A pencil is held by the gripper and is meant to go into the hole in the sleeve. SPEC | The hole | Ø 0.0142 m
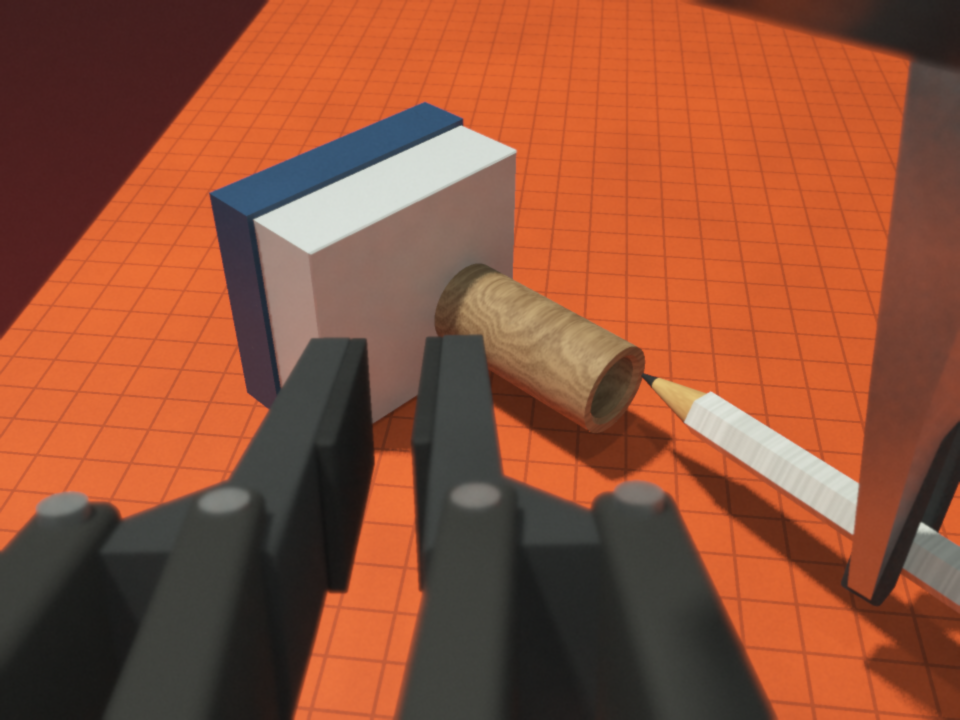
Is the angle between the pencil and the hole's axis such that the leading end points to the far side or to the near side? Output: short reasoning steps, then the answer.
If it were straight, the pencil would be seen about 66° from end-on
It's seen about 56° from end-on
Its back end leans 66 - 56 = 10° to the near side, so its leading end points to the far side
Final answer: Far side
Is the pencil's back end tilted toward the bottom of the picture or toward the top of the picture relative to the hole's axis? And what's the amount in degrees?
3 deg down
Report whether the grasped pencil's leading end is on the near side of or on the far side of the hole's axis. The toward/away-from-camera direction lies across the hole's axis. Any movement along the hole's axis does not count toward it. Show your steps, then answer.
Leading end at x=642, y=375, hole at x=615, y=390
Gap along the axis ≈ 2.5 mm
Pushed straight in, it lands at x=633, y=369
Its miss has a component of 5.2 px to the far side
Scale that way ≈ 2.05 px/mm
Offset = 5.2 / 2.05 = 2.5 mm
Final answer: Far side
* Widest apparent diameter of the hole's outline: 68 px
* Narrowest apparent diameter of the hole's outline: 29 px
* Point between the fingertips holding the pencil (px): x=890, y=558
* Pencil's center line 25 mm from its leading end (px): x=735, y=434
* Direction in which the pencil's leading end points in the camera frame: [-0.60, -0.45, 0.67]
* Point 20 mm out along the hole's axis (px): x=696, y=436
